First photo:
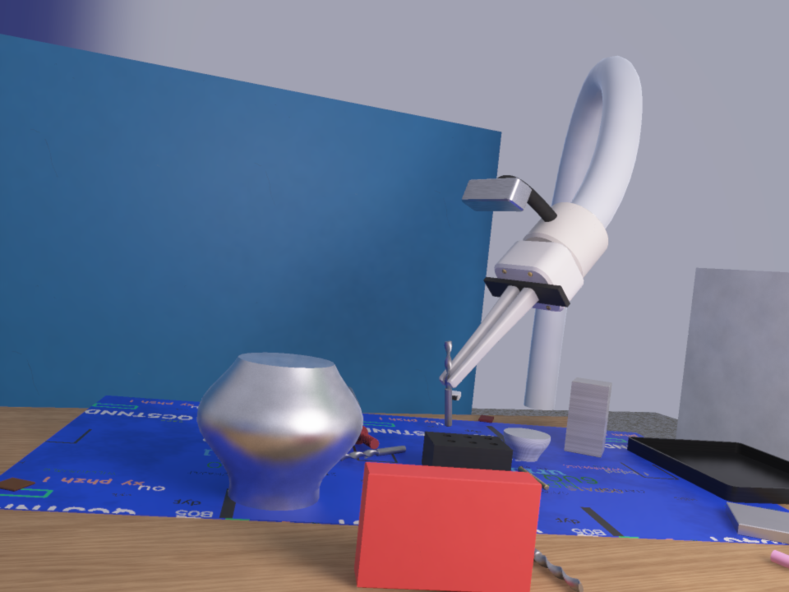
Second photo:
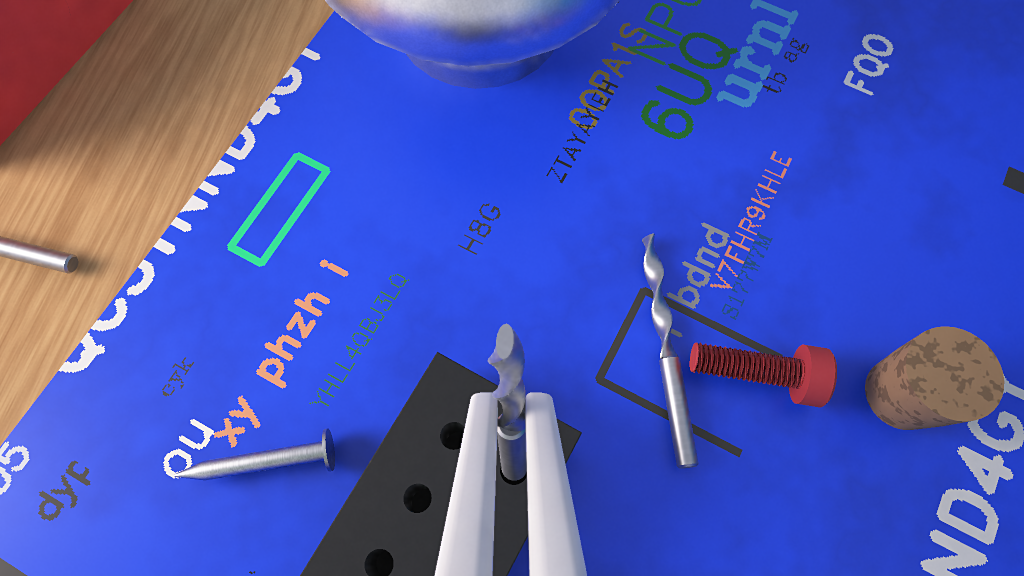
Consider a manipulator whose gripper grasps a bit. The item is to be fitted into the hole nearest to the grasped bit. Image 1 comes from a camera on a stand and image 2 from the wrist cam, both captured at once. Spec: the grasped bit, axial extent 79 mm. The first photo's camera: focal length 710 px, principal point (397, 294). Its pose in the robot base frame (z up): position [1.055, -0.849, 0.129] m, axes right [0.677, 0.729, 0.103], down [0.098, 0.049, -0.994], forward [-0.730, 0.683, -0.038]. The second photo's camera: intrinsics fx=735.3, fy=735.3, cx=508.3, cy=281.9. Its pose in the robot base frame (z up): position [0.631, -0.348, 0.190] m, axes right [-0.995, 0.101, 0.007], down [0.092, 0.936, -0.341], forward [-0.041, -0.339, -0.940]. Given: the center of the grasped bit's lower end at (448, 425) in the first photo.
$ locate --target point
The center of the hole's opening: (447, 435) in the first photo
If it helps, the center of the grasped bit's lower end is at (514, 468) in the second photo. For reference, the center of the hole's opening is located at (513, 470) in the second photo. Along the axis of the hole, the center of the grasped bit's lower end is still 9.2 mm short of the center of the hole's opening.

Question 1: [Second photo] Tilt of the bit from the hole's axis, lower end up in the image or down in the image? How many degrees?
down, 9.9°
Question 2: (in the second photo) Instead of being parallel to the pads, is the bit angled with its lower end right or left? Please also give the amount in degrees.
right, 1.5°
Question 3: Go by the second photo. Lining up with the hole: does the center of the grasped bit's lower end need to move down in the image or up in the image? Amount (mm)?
up, 0.4 mm
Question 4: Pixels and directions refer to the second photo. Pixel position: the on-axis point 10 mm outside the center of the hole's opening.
(514, 466)
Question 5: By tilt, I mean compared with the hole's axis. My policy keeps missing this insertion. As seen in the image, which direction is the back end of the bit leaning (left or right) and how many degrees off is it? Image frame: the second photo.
Left, 2.0 degrees
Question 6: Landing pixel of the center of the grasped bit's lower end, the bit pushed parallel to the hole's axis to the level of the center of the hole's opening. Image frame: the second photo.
(513, 471)
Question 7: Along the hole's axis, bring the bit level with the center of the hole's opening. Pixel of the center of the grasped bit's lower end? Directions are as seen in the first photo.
(447, 435)
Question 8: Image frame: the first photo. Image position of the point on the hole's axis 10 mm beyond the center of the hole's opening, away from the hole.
(448, 424)
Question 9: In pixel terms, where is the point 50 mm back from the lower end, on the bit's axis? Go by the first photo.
(448, 372)
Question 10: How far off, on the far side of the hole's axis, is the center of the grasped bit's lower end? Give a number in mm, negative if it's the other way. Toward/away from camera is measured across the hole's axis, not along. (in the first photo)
+0.2
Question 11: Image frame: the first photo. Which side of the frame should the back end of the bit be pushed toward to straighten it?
Right
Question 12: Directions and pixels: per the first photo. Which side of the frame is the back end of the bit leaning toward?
Left
